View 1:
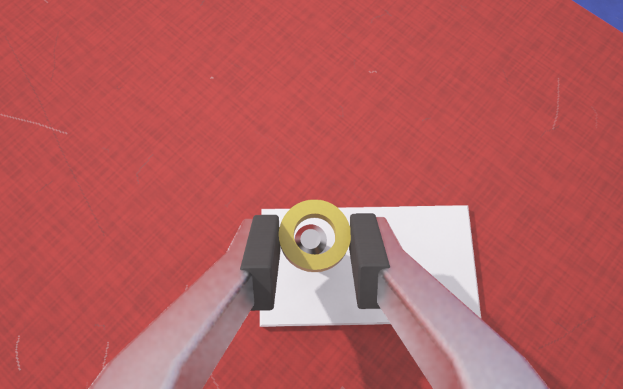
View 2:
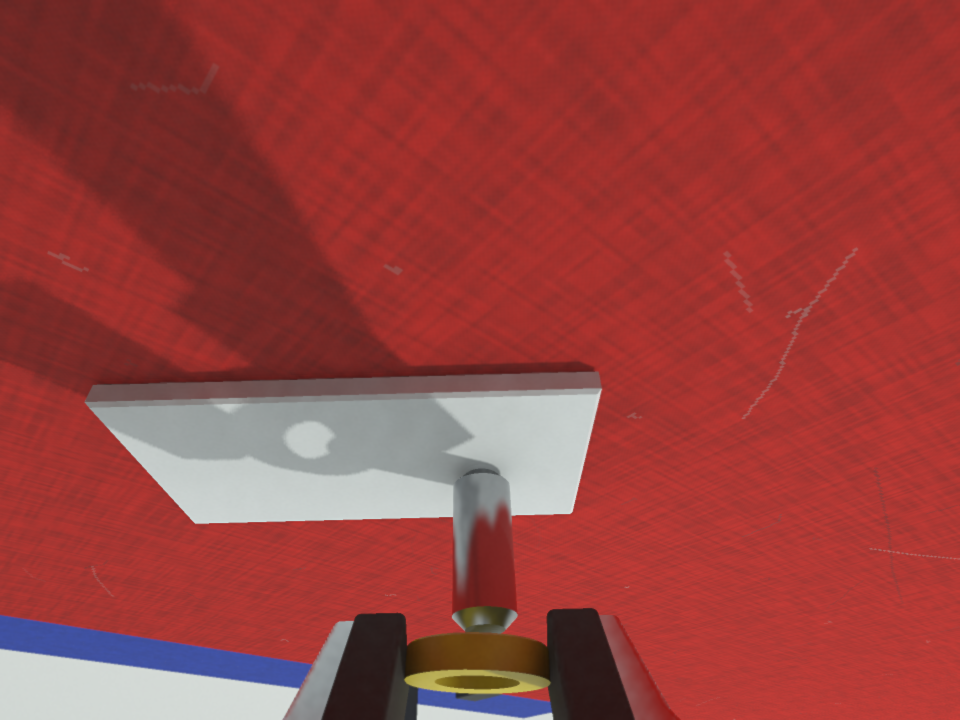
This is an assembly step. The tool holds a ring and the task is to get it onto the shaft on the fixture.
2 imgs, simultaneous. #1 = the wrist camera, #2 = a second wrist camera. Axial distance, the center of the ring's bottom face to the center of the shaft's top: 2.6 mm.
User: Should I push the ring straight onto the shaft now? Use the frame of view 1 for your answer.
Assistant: Not yet. Swing the ring's back end 2 deg left and 3 deg toward the bottom of the picture, pivoting on its leading end. Shift the ring 1.2 mm left. Then guide it straight on.
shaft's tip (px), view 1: x=310, y=238
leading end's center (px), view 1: x=314, y=237
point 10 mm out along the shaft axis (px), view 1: x=310, y=232
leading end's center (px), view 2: x=477, y=647
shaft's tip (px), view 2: x=485, y=630
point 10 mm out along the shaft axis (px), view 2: x=487, y=703
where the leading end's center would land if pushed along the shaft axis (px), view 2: x=477, y=630
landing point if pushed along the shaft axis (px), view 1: x=314, y=239
